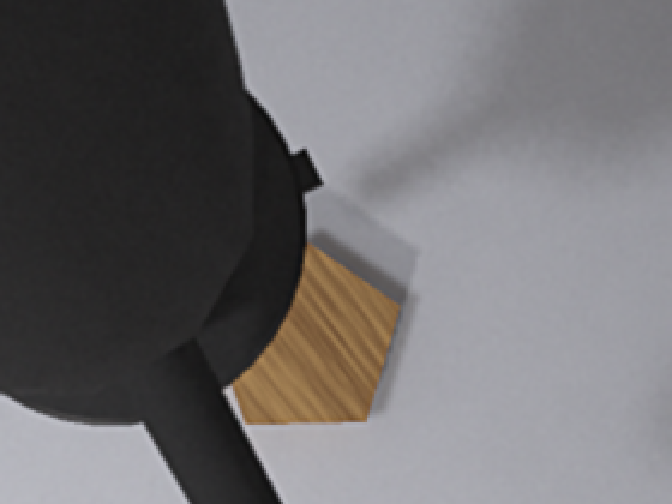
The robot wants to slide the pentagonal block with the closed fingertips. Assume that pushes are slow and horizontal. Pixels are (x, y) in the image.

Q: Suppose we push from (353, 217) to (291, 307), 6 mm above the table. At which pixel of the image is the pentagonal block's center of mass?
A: (303, 340)

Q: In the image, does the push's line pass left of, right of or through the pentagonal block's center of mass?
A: Left of it

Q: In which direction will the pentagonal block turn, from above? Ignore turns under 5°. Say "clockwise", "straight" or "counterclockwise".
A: counterclockwise
